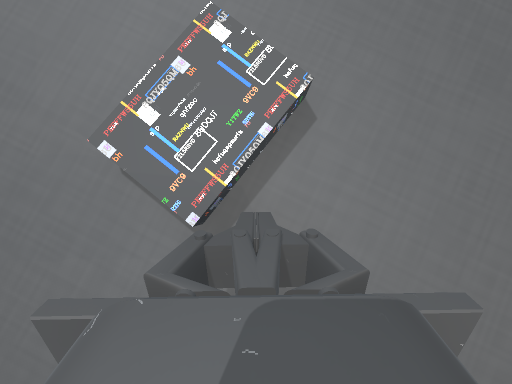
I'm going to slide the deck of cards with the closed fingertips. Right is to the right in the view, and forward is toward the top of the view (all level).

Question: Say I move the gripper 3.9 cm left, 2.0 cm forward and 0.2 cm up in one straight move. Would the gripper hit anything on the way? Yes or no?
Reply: Yes

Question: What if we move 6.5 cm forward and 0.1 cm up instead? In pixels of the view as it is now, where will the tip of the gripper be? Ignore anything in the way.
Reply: (256, 105)
